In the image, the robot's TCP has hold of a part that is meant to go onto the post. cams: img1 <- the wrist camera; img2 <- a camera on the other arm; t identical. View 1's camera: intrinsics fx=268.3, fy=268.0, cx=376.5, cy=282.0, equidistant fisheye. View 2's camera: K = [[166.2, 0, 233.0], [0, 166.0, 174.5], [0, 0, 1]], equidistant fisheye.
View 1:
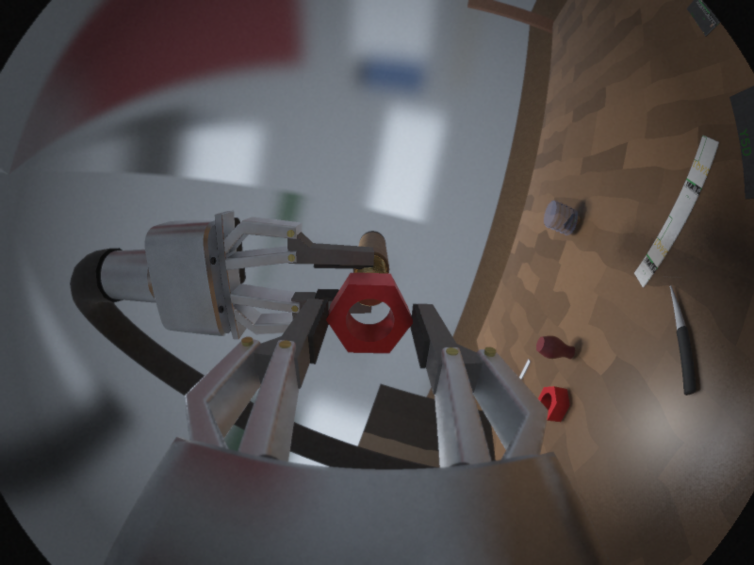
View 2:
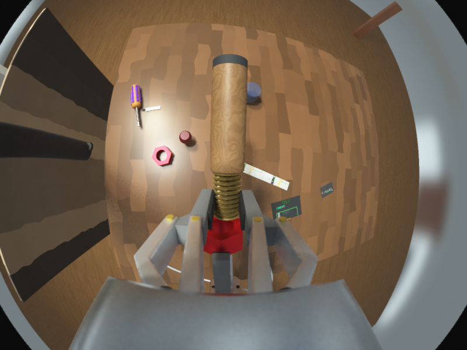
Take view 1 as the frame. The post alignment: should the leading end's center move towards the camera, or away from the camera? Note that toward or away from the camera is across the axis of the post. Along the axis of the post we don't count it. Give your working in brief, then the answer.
View 1: leading end at (369, 305), post at (370, 289)
View 2: leading end at (220, 225), post at (226, 214)
Let g be the gap along the axis, d the offset away from view 1's camera, and s the offset to the right in view 1
s ≈ 0.1 mm
In view 1 it looks 8.9 mm out along the axis: 0.38 g + 0.93 d = 8.9
In view 2 it looks 10.1 mm out along the axis: 0.88 g - 0.47 s = 10.1
Solving: g = 11.5 mm, d = 4.9 mm
So: Towards
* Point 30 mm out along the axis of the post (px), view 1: (368, 312)
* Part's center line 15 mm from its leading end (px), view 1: (369, 316)
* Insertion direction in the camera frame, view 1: [0.00, -0.35, 0.94]
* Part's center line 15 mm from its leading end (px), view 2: (221, 238)
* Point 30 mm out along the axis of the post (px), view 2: (226, 241)
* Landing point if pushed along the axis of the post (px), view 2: (220, 214)
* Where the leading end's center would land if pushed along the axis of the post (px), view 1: (369, 297)
